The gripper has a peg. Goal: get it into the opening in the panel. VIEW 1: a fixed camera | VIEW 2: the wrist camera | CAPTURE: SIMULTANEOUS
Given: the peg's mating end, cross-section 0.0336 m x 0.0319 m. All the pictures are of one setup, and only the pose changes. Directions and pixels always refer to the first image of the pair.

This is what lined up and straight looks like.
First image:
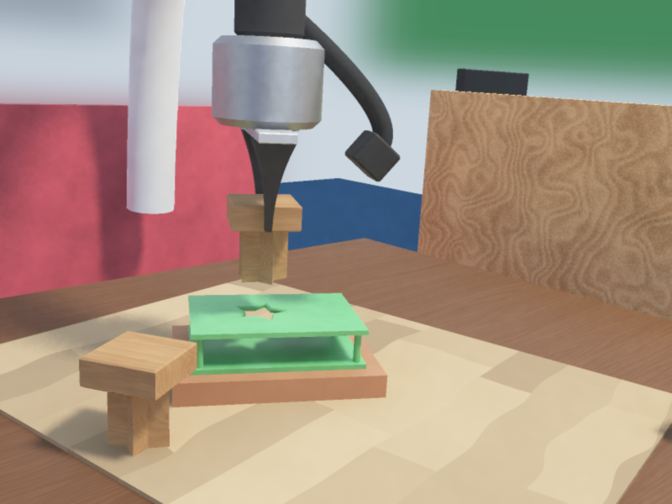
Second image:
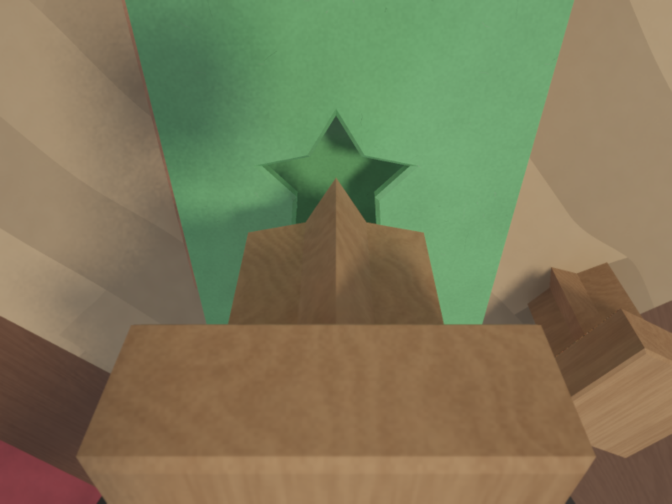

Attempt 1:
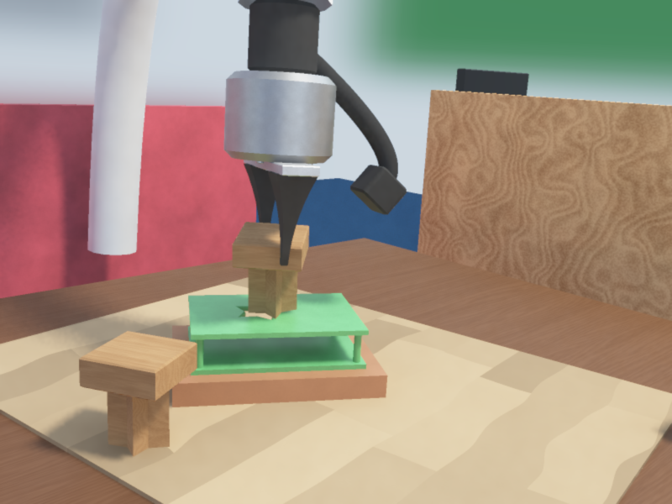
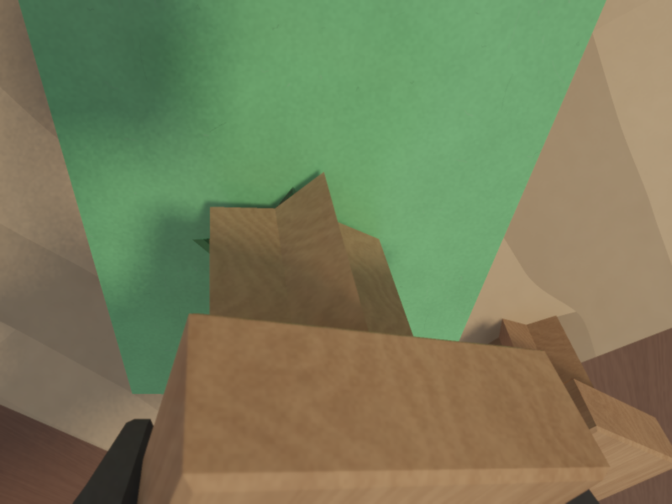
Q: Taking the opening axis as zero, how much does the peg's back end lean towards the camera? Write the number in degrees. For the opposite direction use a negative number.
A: 7
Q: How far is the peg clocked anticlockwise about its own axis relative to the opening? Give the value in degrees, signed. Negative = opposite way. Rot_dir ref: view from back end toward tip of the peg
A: -16
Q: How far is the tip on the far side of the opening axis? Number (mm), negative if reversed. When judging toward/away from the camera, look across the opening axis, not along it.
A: 0.8
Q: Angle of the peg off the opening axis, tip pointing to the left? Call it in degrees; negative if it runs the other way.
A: -1
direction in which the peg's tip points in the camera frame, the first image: [-0.04, 0.93, 0.36]
